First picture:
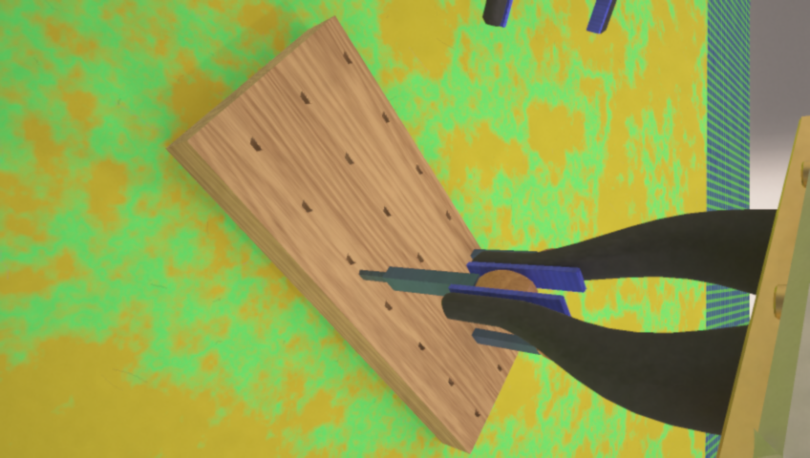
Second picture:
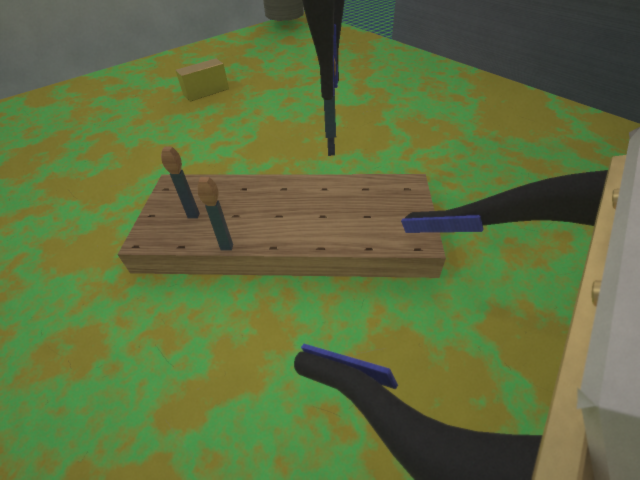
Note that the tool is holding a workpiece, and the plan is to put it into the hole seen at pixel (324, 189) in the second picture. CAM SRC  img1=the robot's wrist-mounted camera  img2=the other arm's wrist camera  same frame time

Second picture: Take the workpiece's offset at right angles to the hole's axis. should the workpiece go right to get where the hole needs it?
no
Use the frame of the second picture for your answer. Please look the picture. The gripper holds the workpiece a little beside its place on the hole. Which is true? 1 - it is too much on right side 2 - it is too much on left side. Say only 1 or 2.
1
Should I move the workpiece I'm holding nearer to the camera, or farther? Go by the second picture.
I should move it nearer.
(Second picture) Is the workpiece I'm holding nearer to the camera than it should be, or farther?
It's farther than it should be.
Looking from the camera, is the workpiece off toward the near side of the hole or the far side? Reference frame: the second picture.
Far side
